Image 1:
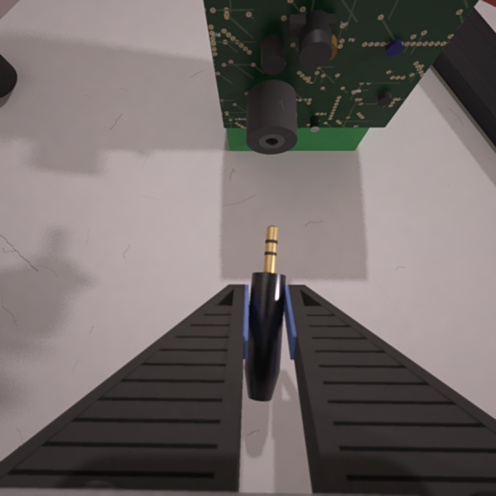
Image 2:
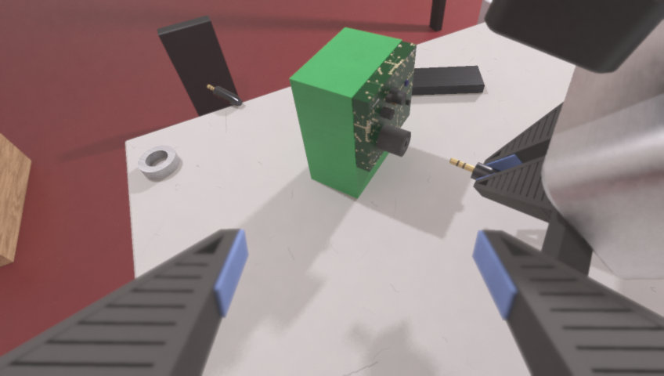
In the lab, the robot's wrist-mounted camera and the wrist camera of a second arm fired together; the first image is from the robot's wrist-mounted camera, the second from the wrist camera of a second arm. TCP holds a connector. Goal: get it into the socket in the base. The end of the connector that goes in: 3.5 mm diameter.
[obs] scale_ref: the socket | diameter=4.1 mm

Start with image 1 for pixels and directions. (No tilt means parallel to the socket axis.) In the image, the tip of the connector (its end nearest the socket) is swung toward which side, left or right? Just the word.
right
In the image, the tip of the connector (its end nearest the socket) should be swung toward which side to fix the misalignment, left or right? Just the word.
left
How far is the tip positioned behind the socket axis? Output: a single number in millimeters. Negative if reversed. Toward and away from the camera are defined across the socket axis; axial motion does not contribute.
1
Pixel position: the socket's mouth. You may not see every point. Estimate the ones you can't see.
(271, 141)
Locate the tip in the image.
(272, 226)
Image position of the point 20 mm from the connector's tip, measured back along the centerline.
(267, 296)
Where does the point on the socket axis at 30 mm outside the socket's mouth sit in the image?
(272, 236)
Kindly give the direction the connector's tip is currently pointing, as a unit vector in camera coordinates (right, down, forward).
[0.09, -0.98, 0.19]
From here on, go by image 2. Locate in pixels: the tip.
(450, 160)
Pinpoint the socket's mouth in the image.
(405, 144)
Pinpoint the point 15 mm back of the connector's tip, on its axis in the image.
(476, 170)
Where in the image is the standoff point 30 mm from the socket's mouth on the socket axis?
(455, 161)
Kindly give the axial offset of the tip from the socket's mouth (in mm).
27
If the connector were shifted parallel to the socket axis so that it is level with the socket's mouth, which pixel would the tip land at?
(405, 144)
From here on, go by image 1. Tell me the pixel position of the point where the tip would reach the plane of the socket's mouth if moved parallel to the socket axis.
(271, 142)
